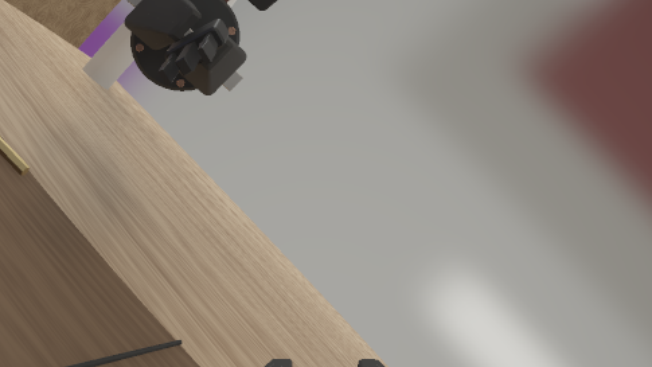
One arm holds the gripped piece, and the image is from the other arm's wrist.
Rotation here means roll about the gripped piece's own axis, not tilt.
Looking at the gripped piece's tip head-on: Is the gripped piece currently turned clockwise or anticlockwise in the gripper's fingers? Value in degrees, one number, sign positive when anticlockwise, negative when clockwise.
-16
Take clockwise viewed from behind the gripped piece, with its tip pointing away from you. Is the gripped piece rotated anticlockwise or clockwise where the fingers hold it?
Anticlockwise
